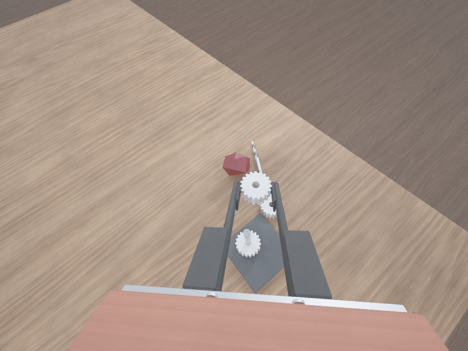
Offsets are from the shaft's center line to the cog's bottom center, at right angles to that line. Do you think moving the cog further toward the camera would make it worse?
No
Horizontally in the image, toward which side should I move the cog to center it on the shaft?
The left.
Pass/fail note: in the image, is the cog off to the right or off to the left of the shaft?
Off to the right
